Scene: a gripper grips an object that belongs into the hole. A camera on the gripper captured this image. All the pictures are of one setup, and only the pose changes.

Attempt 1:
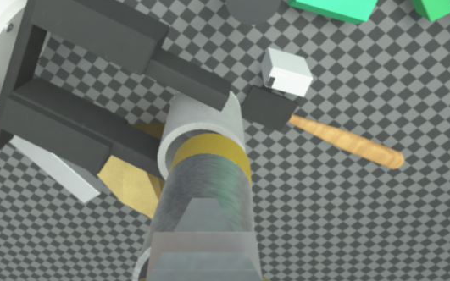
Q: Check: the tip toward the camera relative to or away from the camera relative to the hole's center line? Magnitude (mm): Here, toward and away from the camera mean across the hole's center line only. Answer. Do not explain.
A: toward, 5.0 mm

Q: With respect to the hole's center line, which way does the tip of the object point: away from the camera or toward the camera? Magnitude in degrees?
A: away, 8.0°

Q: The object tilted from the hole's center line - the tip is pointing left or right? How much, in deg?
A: right, 3.7°

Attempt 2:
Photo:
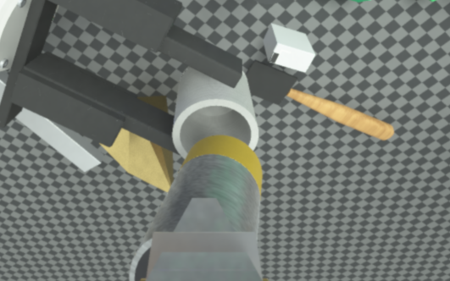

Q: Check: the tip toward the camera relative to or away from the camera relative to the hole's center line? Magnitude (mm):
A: away, 1.8 mm

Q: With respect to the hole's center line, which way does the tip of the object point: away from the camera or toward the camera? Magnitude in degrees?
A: away, 14.5°

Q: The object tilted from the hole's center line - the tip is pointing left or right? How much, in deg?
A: right, 10.4°

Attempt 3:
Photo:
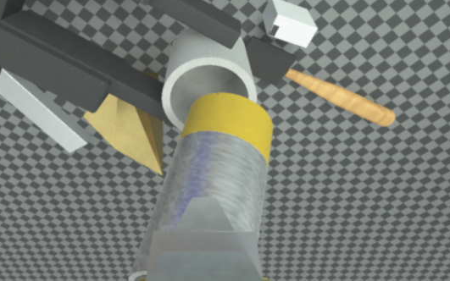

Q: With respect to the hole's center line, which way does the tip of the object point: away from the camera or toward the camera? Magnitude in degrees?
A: toward, 15.3°

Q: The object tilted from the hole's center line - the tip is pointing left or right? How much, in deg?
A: right, 15.3°

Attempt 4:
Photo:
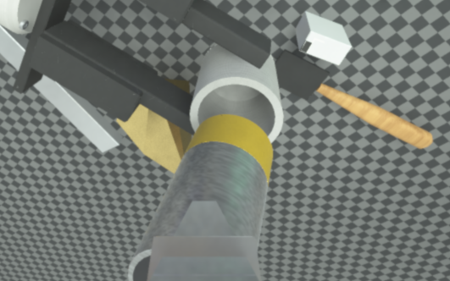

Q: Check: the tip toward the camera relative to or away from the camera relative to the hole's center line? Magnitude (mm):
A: away, 4.8 mm

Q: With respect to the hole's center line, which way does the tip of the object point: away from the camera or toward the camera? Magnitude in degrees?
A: away, 0.1°

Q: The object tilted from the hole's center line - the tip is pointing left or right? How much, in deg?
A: right, 9.9°

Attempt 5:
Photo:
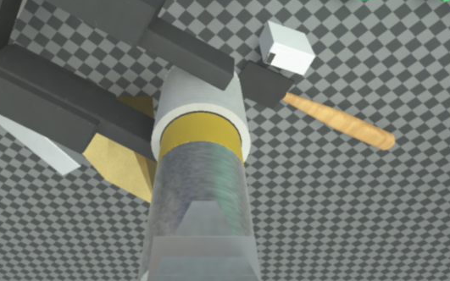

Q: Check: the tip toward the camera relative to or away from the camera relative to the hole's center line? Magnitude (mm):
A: 0.0 mm

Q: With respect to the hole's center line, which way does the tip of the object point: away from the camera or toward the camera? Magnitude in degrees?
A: 0.0°

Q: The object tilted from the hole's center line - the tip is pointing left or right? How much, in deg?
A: 0.0°

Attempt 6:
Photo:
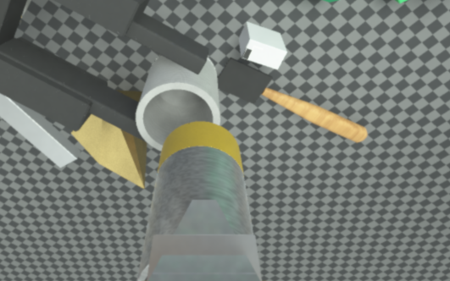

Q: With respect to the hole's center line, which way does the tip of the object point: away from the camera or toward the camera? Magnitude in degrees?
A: away, 3.4°

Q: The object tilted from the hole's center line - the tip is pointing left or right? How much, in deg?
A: right, 0.2°

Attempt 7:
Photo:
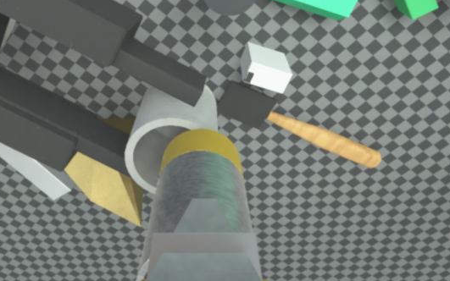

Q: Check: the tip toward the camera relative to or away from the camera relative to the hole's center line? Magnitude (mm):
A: toward, 1.5 mm

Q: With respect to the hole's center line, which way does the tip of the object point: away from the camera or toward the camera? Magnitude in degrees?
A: away, 5.9°

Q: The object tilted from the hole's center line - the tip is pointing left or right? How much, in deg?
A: right, 0.6°

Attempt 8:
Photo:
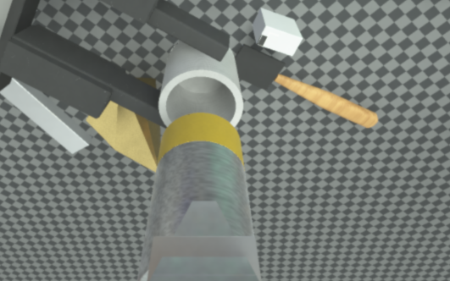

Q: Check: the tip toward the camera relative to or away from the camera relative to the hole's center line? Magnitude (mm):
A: 0.0 mm

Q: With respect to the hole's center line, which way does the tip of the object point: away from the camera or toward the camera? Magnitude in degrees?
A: away, 0.2°

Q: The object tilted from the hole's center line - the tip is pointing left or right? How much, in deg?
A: right, 0.4°
